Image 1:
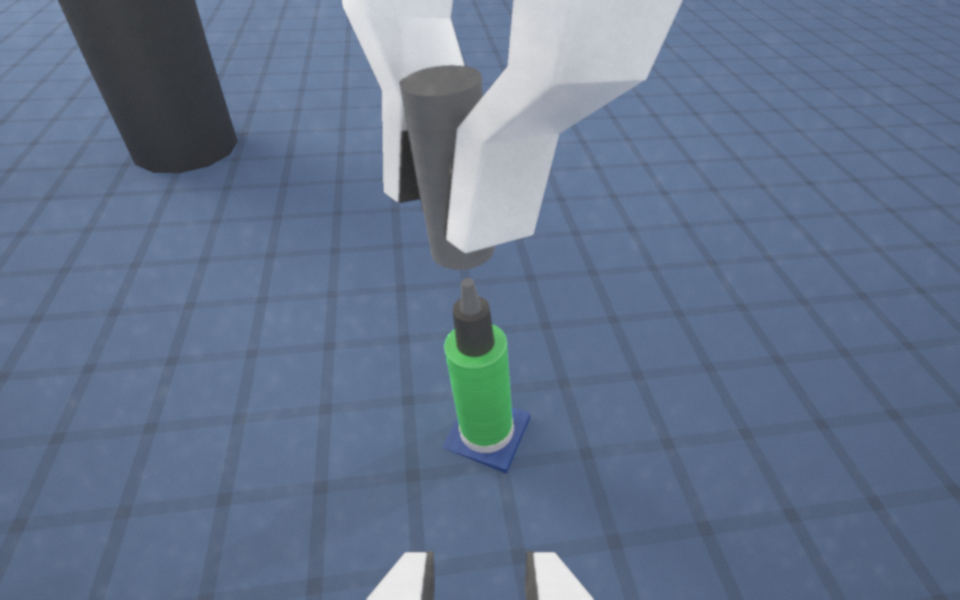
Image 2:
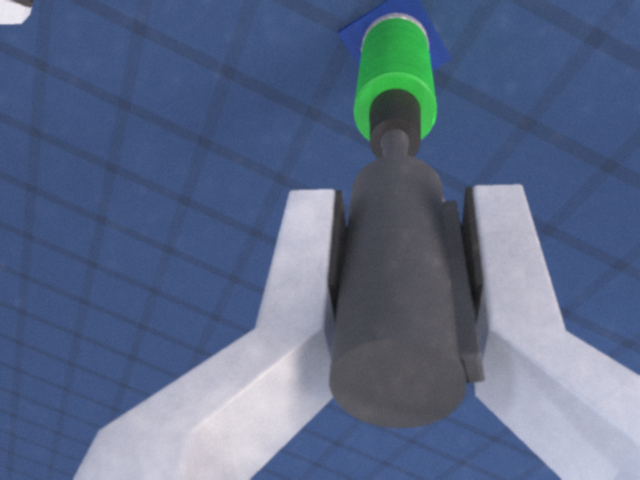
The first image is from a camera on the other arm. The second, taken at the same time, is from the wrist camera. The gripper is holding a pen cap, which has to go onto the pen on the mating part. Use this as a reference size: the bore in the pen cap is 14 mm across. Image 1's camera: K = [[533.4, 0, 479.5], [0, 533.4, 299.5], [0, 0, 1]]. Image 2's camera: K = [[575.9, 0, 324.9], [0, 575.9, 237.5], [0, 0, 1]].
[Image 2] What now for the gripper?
It's lined up and straight, so push it straight on.
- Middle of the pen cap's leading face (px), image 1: [463, 250]
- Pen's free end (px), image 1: [467, 282]
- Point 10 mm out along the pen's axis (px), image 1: [464, 255]
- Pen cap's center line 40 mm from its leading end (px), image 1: [445, 111]
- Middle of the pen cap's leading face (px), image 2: [396, 194]
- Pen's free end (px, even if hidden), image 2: [395, 164]
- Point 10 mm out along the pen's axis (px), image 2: [395, 189]
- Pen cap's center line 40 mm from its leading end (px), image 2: [396, 345]
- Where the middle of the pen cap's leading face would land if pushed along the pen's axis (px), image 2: [396, 165]
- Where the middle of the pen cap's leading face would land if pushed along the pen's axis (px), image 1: [467, 281]
